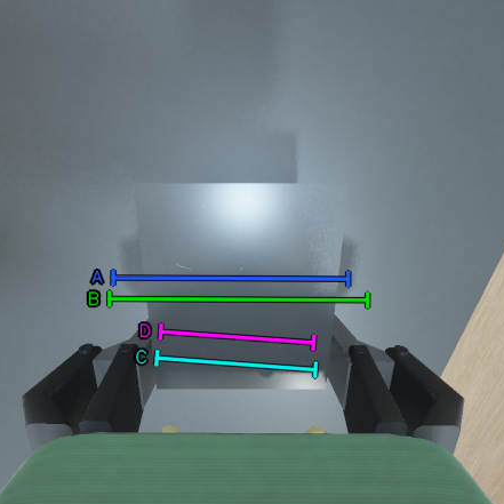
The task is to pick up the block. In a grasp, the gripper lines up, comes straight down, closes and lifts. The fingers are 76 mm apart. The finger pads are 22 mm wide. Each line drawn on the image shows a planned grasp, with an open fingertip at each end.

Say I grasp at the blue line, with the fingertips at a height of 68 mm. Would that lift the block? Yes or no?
Yes
